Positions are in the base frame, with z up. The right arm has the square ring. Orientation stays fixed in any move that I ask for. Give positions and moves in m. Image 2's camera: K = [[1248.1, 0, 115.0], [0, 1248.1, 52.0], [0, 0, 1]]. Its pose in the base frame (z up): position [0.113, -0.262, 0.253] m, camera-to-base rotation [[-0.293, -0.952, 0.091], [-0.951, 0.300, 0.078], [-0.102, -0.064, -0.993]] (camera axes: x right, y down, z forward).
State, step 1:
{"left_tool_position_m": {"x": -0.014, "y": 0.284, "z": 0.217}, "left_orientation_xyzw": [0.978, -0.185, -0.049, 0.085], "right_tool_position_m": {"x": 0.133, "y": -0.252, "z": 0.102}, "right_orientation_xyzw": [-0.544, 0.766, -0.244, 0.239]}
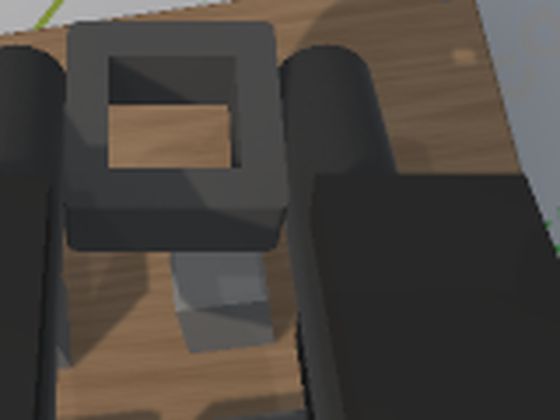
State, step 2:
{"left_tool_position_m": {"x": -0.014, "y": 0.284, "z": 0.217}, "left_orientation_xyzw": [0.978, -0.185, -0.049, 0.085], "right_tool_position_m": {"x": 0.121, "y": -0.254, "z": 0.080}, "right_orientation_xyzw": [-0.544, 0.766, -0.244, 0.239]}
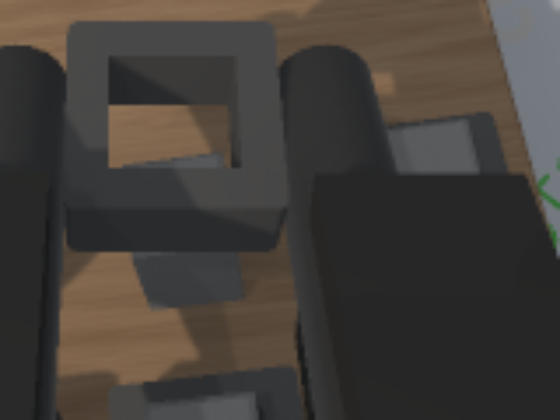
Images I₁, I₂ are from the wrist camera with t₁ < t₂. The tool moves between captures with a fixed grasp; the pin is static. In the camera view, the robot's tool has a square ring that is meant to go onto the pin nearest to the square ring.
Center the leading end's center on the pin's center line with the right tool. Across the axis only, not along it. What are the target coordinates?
{"x": 0.122, "y": -0.253, "z": 0.080}
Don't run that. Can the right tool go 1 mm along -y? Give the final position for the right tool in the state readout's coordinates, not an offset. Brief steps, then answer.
Now at {"x": 0.121, "y": -0.254, "z": 0.080}
Move by {"x": 0.000, "y": -0.001, "z": 0.000}
x: 0.121 + 0.000 = 0.121
y: -0.254 - 0.001 = -0.255
z: 0.080 + 0.000 = 0.080
=> {"x": 0.121, "y": -0.255, "z": 0.080}
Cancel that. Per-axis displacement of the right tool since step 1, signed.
{"x": -0.012, "y": -0.002, "z": -0.022}
